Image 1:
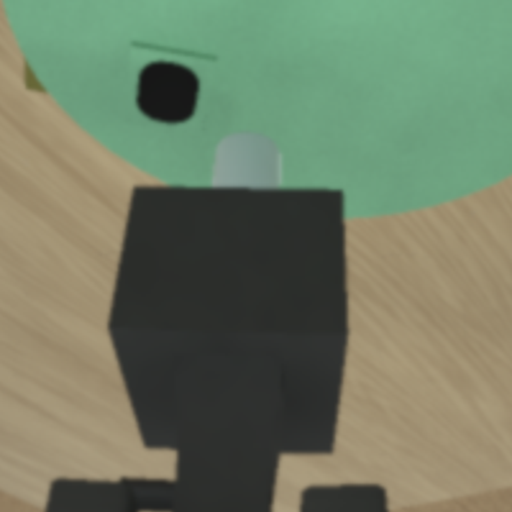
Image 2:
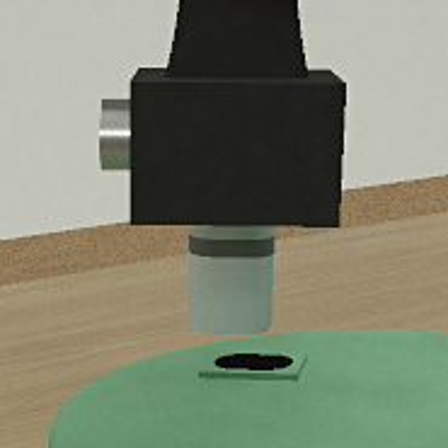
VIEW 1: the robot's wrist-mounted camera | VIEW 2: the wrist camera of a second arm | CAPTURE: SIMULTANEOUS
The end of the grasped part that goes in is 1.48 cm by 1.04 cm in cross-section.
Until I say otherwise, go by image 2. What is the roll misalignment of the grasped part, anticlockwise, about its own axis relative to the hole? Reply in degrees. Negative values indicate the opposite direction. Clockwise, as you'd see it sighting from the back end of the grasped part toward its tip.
+11
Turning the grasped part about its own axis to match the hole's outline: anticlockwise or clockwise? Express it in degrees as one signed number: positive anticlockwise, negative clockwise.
-11
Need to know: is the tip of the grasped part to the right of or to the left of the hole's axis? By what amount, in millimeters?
4.2 mm left
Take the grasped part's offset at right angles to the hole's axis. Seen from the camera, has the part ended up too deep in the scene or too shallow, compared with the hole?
Too shallow
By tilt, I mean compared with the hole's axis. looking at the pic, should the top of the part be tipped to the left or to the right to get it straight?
left
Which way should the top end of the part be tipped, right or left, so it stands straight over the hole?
It should be tipped left.
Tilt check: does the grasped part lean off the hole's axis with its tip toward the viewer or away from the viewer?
Away
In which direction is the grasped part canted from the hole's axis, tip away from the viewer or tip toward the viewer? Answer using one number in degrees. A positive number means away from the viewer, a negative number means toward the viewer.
+2
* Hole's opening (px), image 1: [167, 93]
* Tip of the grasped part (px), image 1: [248, 163]
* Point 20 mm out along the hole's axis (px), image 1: [148, 182]
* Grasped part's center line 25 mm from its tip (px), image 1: [240, 286]
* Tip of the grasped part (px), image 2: [229, 325]
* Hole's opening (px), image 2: [253, 361]
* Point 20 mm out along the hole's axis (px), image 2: [250, 259]
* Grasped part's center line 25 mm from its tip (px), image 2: [233, 186]
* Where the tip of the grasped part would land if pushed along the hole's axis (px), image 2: [231, 385]
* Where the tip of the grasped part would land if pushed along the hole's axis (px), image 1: [253, 114]
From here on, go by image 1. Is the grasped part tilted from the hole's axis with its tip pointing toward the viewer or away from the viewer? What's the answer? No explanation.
Away
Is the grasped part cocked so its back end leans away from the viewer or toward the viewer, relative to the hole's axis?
Toward
